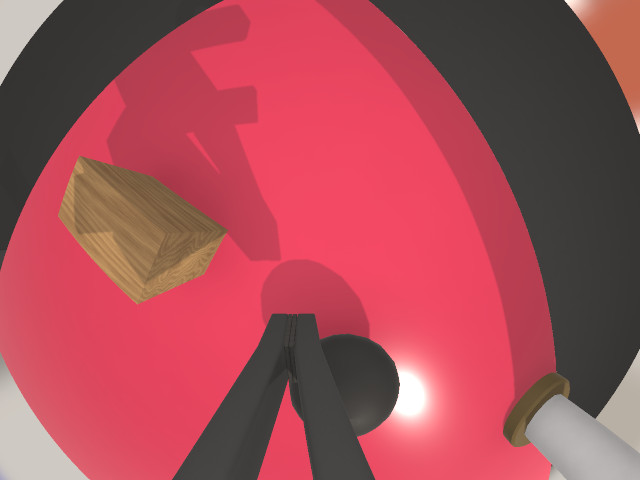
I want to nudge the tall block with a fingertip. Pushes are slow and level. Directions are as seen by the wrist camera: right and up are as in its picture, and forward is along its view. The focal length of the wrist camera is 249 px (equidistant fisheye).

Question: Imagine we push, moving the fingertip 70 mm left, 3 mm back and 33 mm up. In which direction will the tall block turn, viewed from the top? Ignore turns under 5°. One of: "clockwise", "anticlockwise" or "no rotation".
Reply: clockwise

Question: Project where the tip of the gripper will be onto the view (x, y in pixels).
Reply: (147, 252)
